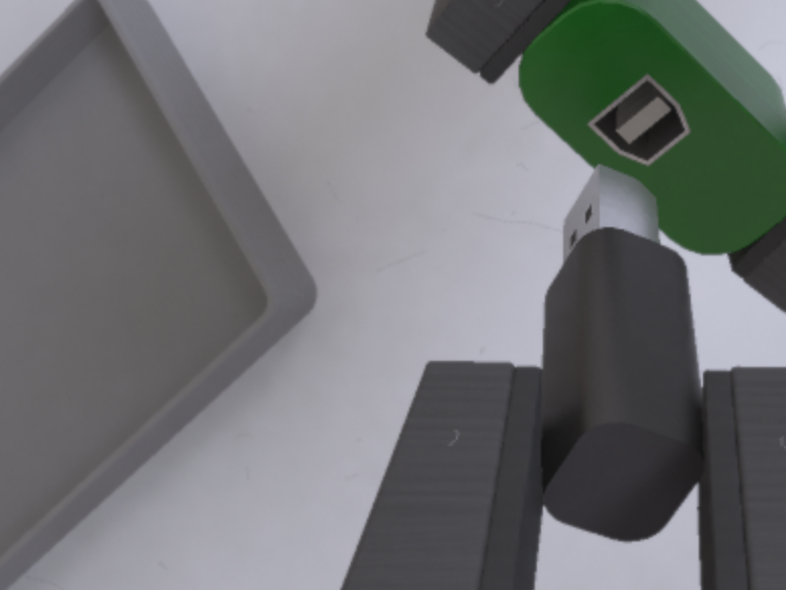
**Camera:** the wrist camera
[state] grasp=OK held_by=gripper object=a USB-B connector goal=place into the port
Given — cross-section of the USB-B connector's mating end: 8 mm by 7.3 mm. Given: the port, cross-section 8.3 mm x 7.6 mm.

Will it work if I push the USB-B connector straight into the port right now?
No. Tilt the USB-B connector's back end 3° left and 4° closer to the camera, pivoting on its tip. Turn it 19° clockwise, as seen from its back end. Move the USB-B connector 3.0 mm right and 3.3 mm closer to the camera. Then slide it straight in.
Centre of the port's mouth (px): (643, 124)
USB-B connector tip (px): (612, 203)
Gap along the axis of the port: 10.9 mm
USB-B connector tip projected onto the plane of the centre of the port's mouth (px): (615, 148)
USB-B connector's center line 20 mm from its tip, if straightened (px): (604, 331)
